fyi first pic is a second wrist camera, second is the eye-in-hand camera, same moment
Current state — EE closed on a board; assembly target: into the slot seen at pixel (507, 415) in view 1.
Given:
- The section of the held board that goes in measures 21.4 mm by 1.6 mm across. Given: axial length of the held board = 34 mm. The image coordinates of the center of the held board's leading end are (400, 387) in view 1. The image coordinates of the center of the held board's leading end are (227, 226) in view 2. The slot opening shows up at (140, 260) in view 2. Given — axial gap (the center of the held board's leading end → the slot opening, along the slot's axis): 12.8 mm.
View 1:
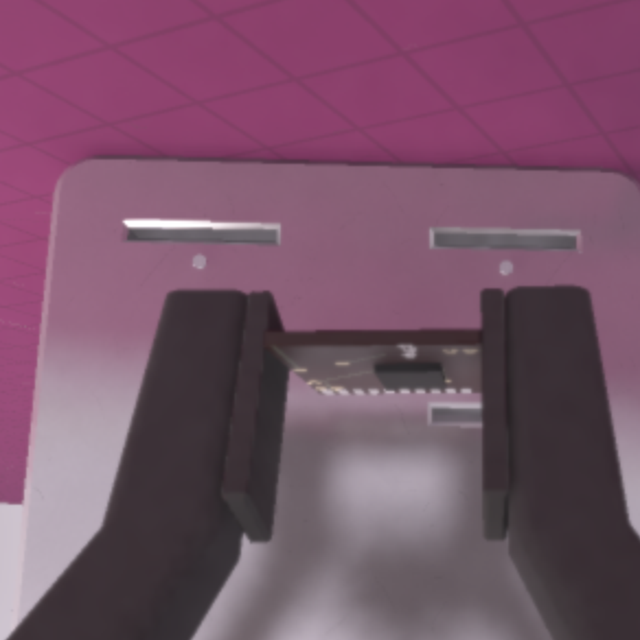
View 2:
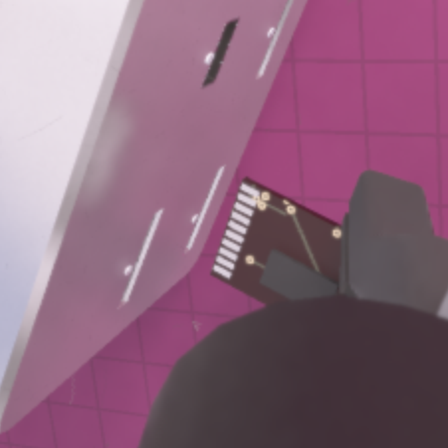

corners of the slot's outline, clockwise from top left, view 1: (431, 407), (581, 408), (581, 423), (431, 421)
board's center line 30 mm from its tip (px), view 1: (376, 345)
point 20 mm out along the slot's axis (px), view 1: (521, 389)
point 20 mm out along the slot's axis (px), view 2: (228, 312)
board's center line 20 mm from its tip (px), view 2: (321, 276)
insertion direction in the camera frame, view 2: [-0.87, -0.48, 0.13]
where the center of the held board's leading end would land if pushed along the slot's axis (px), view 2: (168, 192)
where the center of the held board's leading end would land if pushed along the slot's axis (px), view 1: (402, 404)
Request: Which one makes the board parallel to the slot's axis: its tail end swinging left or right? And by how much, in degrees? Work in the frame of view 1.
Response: right, 4 deg
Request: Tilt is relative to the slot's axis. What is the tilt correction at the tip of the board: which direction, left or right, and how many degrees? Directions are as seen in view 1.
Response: Left, 4°
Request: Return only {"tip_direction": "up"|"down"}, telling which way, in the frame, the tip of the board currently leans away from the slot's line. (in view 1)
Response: {"tip_direction": "up"}
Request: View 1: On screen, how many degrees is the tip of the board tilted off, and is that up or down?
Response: 2°, up
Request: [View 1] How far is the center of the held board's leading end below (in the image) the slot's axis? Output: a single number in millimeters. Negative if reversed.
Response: -1.5
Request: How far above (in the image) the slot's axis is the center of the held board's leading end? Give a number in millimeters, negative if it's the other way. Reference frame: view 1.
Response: 1.5
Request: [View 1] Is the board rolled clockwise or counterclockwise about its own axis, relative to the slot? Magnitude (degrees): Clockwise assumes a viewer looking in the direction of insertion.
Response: counterclockwise, 1 deg
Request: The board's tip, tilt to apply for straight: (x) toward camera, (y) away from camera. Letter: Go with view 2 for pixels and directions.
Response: x
